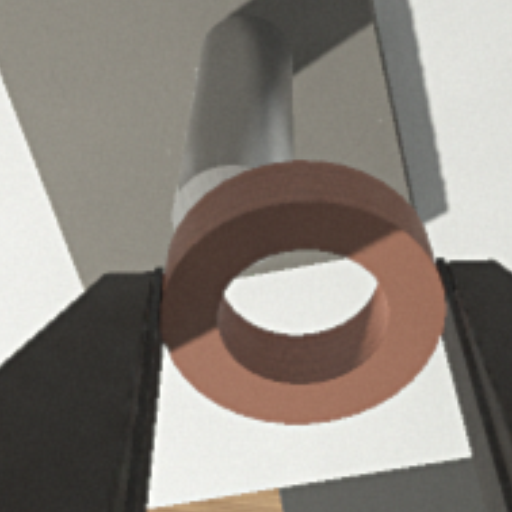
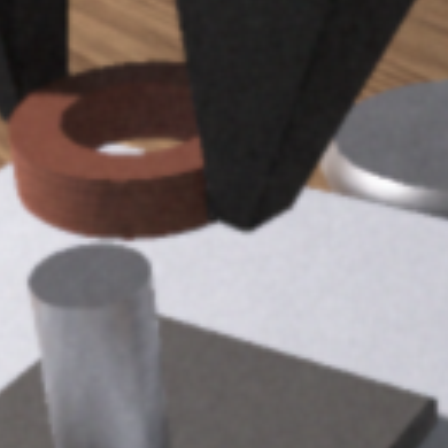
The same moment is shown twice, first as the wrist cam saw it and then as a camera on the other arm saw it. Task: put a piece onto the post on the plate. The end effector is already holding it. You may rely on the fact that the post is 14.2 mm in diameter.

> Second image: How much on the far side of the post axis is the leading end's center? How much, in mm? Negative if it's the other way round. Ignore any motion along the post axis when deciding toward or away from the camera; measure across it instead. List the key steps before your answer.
The second image: leading end at [142, 174], post at [89, 274]
The first image: leading end at [299, 271], post at [233, 217]
Let g be the gap along the axis, d the offset away from the second image's camera, and s the offset to the right in the second image
s ≈ 7.1 mm
In the second image it looks 9.8 mm out along the axis: 0.86 g + 0.51 d - 0.01 s = 9.8
In the first image it looks 7.0 mm across the axis (right is positive): -0.84 d + 0.54 s = 7.0
Solving: g = 13.7 mm, d = -3.8 mm
So: -3.8

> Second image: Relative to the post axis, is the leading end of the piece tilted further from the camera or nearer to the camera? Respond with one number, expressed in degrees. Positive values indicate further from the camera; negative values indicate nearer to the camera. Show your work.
Leading end at [142, 174]
10 mm back along its center line: [134, 89]
If it were straight, that would be at [133, 88]
The difference has a component of 1.3 px nearer to the camera
At about 3.95 px/mm, that's 1.3 / 3.95 = 0.3 mm
Its rear end leans asin(0.3 / 10) = 2° that way, so its leading end points further from the camera
So: 2

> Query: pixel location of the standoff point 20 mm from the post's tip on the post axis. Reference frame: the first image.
[224, 341]

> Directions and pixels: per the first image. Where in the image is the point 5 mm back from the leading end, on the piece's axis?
[302, 305]

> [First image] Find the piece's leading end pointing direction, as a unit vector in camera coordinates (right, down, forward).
[-0.03, -0.41, 0.91]

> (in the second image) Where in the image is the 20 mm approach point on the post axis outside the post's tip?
[67, 114]

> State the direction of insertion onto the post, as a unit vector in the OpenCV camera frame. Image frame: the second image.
[0.10, 0.85, 0.52]

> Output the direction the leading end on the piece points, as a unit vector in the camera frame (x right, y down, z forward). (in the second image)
[0.08, 0.83, 0.54]

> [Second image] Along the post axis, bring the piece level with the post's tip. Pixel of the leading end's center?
[154, 284]

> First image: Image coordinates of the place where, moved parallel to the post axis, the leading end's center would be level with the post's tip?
[297, 193]
